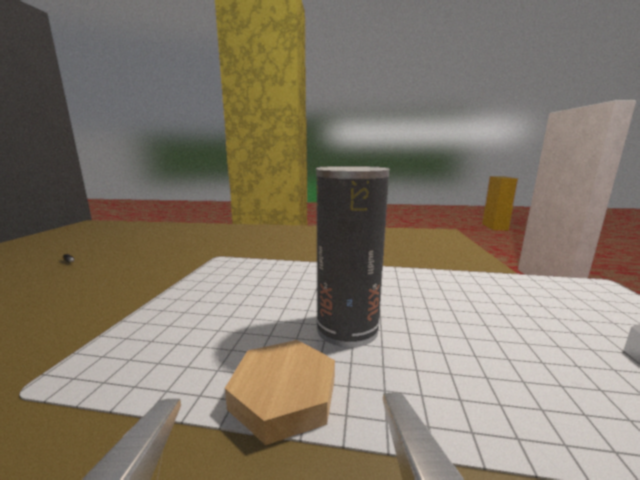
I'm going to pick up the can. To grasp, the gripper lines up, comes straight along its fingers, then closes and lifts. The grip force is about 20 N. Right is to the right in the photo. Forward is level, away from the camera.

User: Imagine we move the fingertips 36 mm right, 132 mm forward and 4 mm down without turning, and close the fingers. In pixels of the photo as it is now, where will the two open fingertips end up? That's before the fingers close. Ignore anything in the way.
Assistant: (302, 271) and (394, 270)

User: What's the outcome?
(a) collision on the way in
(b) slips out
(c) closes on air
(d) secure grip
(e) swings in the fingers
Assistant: d

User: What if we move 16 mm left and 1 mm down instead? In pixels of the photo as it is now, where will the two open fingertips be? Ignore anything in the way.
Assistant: (136, 404) and (338, 399)

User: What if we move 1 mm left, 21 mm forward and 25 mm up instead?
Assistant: (194, 309) and (374, 306)

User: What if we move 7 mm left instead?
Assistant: (160, 401) and (362, 396)

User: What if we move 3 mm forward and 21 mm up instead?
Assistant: (176, 347) and (384, 343)

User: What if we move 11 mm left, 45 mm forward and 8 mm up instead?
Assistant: (197, 315) and (344, 313)

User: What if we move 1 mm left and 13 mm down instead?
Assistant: (183, 430) and (378, 425)
